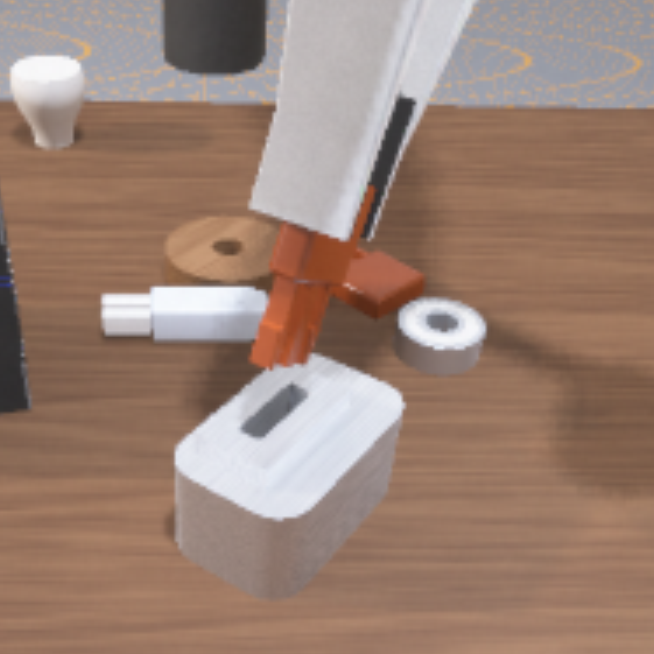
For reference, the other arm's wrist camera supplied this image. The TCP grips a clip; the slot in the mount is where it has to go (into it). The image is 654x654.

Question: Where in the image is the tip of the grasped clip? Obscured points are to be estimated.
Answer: [278, 363]
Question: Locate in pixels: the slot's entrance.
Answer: [275, 410]
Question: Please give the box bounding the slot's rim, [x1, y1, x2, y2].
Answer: [236, 382, 312, 441]
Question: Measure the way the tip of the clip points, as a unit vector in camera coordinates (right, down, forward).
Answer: [-0.29, 0.89, 0.34]
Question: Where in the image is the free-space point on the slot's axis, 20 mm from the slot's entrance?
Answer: [280, 340]
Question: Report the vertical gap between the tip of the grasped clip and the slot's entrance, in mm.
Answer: 15.1
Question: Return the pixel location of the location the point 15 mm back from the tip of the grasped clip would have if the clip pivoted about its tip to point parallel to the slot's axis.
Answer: [282, 306]
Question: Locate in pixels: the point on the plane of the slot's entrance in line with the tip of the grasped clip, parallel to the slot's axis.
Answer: [275, 415]
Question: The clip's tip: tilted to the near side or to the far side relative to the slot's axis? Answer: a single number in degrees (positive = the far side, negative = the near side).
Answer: -25
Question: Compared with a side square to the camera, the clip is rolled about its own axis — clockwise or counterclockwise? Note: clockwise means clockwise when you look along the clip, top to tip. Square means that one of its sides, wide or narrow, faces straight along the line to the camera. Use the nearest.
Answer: Clockwise
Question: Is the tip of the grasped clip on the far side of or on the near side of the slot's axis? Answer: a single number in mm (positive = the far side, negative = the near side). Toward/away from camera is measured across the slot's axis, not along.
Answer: -1.8
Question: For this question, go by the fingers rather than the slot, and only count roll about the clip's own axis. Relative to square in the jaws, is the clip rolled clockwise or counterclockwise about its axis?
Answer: Clockwise
